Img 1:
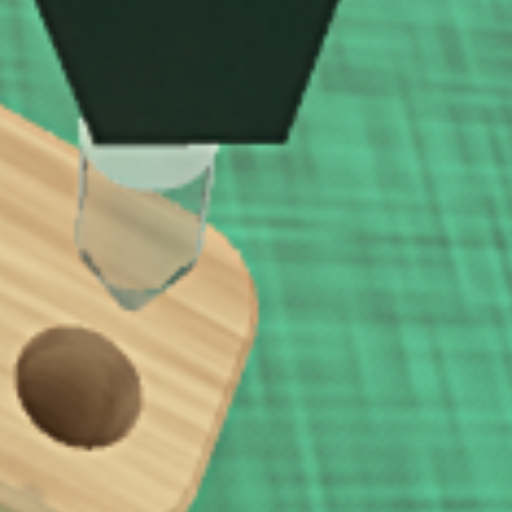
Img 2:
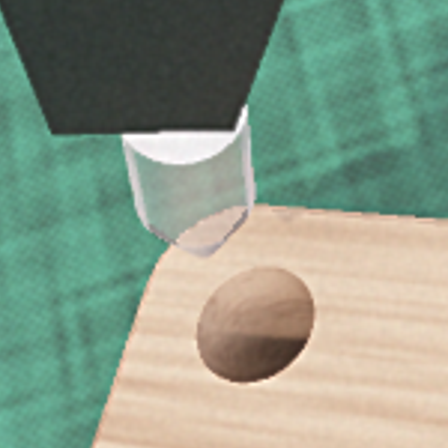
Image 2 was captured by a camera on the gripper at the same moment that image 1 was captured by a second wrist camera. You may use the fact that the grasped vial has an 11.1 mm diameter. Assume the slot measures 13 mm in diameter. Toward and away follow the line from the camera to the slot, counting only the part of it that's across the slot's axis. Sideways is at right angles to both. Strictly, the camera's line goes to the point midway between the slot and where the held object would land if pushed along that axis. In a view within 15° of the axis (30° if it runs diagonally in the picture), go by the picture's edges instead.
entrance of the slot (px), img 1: (79, 386)
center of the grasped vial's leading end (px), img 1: (132, 298)
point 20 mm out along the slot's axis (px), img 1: (161, 286)
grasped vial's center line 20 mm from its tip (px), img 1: (146, 167)
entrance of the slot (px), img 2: (255, 324)
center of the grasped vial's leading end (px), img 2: (202, 245)
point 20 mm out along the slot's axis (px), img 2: (174, 230)
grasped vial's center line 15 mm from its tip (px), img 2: (190, 164)
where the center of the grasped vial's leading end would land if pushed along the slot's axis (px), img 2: (268, 322)
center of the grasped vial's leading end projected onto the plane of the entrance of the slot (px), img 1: (64, 381)
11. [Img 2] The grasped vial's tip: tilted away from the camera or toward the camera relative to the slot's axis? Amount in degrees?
away, 13°
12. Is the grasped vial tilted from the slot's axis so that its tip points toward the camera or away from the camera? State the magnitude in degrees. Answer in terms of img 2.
away, 13°
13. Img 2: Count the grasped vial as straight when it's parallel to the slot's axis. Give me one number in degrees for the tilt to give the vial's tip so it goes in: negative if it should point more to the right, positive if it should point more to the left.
-15°
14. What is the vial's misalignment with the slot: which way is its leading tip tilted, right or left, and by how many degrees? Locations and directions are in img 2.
Left, 15 degrees
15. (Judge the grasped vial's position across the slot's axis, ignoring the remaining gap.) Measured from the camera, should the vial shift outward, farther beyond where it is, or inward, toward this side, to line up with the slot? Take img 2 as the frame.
Outward
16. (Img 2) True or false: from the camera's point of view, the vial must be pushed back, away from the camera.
True
